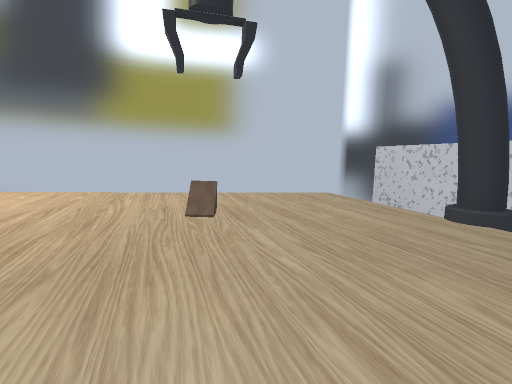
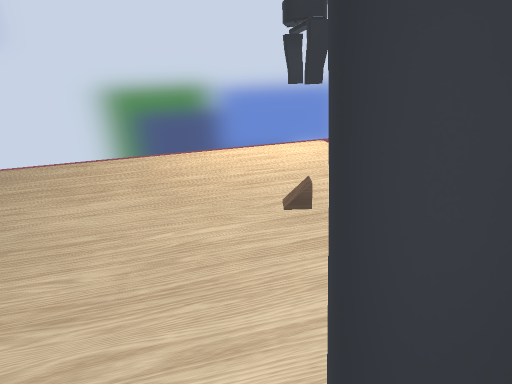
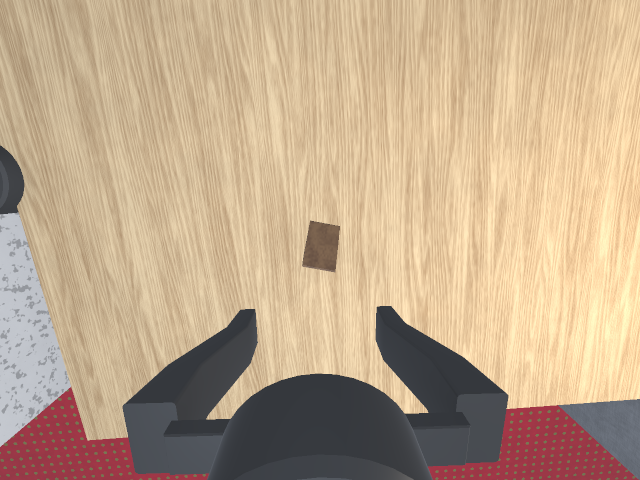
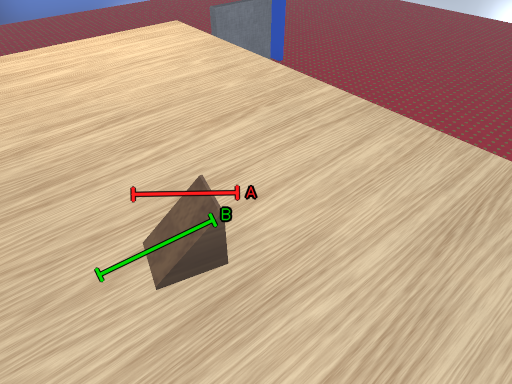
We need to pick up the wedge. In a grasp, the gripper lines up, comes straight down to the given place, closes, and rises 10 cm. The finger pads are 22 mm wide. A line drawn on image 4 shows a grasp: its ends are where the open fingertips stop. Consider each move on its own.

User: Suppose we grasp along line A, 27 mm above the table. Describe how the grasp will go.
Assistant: A finger catches its edge, and pushes it aside.

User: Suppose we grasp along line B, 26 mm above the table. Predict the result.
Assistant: A finger hits the wedge on the way in.
